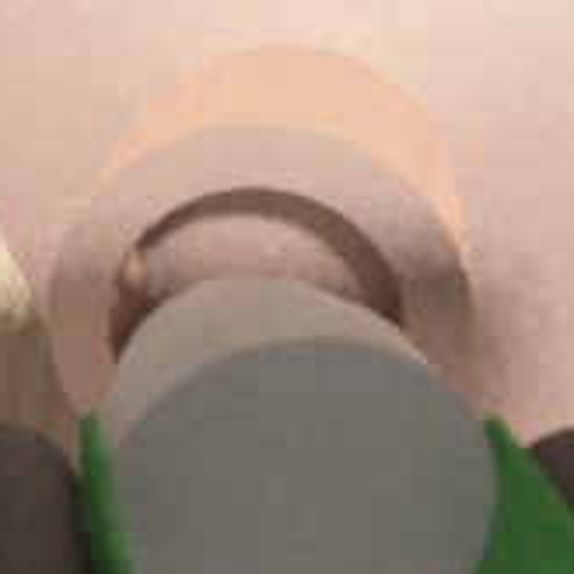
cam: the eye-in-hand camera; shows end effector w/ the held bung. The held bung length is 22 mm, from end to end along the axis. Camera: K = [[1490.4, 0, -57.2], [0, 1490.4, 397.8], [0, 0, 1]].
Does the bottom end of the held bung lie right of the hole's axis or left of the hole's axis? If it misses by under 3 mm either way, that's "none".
none

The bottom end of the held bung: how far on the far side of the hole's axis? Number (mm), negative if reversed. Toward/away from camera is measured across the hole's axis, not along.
-1

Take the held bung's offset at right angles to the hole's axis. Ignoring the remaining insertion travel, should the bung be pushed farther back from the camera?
Yes.
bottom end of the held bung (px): [240, 391]
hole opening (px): [252, 328]
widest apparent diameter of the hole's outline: 297 px
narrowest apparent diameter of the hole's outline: 269 px
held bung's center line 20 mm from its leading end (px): [289, 504]
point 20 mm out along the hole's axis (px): [234, 412]
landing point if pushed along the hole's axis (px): [255, 319]
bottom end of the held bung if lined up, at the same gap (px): [237, 401]
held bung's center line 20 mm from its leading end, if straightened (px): [219, 497]
